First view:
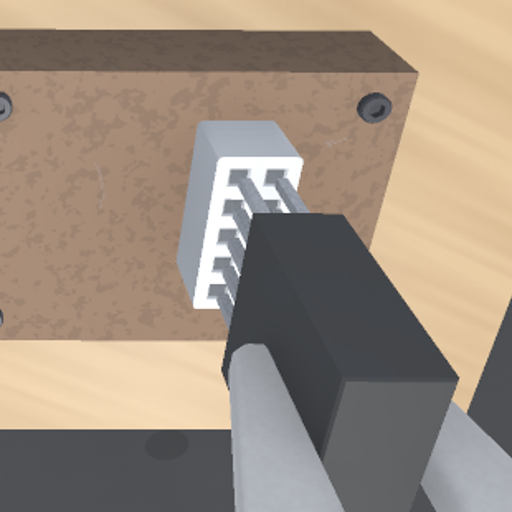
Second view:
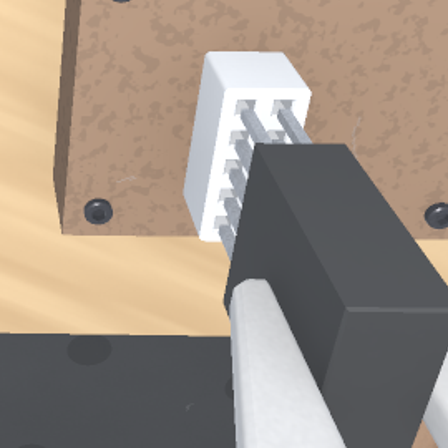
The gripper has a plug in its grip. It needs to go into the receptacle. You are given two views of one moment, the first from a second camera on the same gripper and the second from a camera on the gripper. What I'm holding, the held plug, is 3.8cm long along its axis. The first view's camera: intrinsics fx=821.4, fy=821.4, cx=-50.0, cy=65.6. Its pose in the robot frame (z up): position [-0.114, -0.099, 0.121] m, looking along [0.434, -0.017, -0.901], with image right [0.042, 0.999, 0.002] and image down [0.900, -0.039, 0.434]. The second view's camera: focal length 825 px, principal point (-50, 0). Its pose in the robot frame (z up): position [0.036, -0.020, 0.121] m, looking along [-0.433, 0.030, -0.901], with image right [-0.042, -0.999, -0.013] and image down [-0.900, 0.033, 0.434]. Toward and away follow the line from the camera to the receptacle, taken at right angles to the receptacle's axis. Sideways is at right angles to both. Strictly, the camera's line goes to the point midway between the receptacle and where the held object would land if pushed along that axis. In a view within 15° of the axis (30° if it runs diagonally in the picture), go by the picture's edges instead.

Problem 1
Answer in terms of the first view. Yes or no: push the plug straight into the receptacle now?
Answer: Yes. It's lined up and straight, so push it straight in.
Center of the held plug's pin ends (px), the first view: (250, 242)
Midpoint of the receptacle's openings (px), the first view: (245, 236)
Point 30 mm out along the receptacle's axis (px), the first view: (332, 403)
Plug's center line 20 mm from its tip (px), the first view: (304, 345)
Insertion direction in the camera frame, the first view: [0.00, -0.43, 0.90]
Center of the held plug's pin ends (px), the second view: (252, 173)
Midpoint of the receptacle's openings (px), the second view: (252, 168)
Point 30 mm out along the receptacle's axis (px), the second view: (338, 335)
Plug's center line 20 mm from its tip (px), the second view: (306, 276)
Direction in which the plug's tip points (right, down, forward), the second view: [0.01, -0.43, 0.90]
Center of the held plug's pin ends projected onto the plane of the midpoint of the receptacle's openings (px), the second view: (250, 168)
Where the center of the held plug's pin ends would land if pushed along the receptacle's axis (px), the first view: (248, 237)
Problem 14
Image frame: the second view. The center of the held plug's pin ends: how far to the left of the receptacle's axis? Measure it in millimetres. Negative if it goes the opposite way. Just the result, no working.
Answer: 0.3
